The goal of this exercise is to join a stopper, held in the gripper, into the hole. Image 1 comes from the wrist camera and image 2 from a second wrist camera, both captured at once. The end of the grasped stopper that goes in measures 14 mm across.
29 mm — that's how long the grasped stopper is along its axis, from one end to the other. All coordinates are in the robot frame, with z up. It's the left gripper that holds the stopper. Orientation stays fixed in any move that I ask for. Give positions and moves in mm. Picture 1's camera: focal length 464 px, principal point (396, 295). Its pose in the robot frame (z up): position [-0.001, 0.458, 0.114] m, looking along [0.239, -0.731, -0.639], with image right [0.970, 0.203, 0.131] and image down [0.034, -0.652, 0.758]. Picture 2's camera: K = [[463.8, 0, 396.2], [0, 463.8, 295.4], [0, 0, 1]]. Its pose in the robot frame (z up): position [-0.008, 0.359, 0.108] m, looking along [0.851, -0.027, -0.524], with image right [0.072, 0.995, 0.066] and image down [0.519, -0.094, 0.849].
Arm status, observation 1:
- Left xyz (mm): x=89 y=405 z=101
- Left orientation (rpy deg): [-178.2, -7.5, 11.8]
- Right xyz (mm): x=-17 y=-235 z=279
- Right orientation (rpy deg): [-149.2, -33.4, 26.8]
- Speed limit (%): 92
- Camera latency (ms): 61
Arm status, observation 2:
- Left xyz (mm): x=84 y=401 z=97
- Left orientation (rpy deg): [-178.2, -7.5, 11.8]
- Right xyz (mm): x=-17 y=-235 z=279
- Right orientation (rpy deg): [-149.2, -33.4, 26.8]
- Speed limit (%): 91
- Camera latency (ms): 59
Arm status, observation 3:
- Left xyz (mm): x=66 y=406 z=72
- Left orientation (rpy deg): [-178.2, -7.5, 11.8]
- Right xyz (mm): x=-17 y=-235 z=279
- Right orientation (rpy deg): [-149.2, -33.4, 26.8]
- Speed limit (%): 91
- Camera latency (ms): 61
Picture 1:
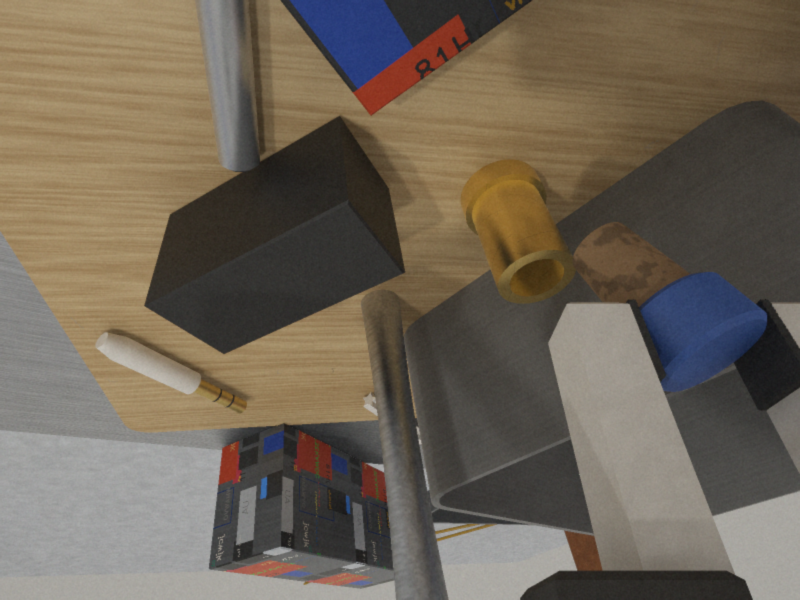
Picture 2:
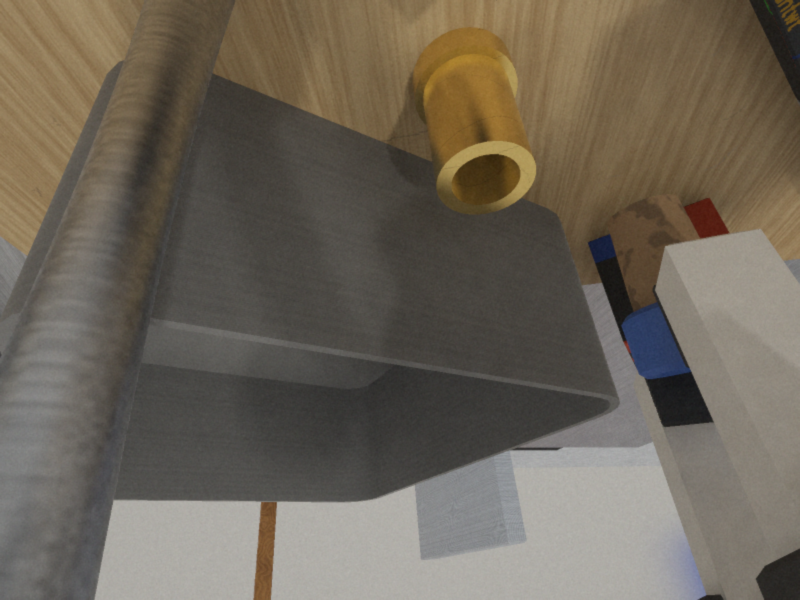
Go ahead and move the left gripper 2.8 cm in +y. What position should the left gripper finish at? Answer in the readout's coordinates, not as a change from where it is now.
x=66 y=434 z=72
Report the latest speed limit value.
91%
